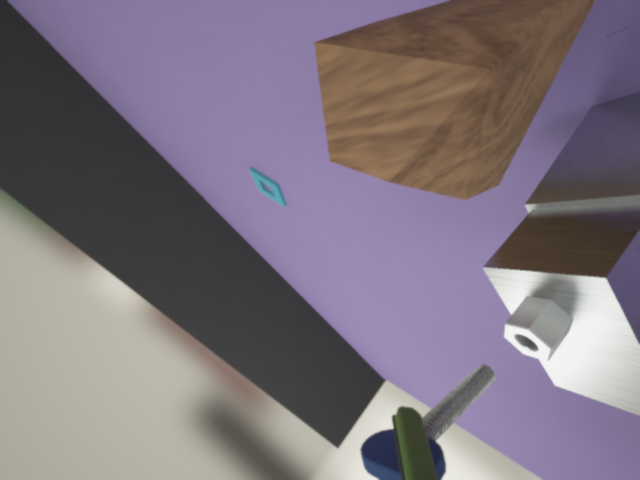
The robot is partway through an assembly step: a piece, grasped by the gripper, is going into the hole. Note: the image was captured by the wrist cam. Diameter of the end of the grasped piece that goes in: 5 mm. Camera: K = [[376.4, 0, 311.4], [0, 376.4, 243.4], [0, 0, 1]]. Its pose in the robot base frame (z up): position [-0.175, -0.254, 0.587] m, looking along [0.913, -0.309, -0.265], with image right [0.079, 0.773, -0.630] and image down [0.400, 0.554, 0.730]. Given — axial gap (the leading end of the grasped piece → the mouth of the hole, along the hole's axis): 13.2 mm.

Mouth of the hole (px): [525, 342]
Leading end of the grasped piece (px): [486, 373]
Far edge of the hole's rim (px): [522, 346]
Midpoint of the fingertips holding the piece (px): [399, 432]
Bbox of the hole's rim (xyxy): [515, 334, 537, 350]
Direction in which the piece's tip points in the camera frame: [0.74, -0.20, 0.65]
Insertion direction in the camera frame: [0.70, -0.64, 0.30]
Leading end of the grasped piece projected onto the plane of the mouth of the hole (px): [514, 336]
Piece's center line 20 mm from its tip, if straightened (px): [439, 434]

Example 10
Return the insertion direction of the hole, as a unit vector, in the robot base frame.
[0.07, 0.09, -0.99]

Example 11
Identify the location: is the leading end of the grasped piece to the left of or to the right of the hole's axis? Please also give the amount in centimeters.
0.30 cm left

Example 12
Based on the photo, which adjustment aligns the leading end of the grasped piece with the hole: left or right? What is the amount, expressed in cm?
0.30 cm right

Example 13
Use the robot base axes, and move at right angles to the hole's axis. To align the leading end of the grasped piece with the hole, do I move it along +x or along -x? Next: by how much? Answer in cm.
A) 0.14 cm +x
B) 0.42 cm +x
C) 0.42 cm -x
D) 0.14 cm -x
D

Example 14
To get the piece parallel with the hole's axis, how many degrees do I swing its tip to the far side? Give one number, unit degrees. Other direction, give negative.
-33

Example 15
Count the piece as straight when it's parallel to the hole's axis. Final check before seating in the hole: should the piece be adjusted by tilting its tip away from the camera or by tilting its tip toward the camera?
It should be adjusted by tilting its tip 33° toward the camera.

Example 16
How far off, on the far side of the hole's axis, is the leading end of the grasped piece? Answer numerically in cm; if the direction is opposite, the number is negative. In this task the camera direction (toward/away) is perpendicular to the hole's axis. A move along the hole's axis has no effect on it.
0.08

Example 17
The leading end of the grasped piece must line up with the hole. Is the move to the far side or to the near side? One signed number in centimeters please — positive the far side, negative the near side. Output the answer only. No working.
-0.08

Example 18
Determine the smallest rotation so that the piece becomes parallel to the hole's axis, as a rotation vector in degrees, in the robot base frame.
[-11, 31, 2]
